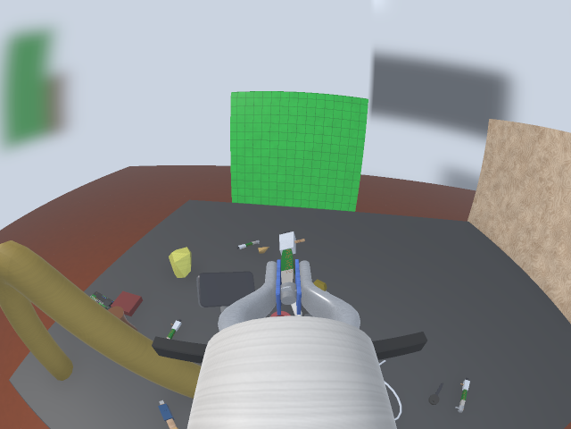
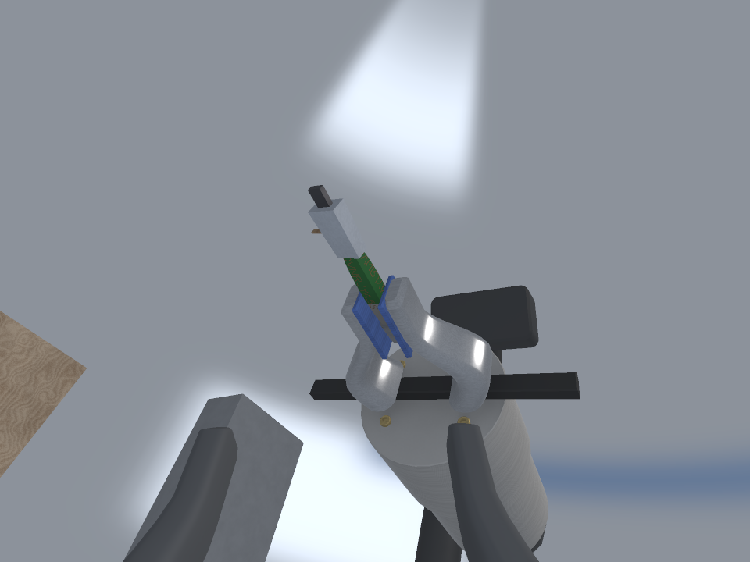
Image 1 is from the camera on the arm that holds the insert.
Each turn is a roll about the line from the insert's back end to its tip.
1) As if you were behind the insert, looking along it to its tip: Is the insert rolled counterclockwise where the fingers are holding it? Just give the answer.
Yes

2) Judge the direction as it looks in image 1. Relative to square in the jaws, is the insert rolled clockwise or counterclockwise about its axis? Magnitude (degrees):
Counterclockwise, 14.2°

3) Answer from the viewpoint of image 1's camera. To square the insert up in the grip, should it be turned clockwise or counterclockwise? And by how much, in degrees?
Clockwise, 14.2°
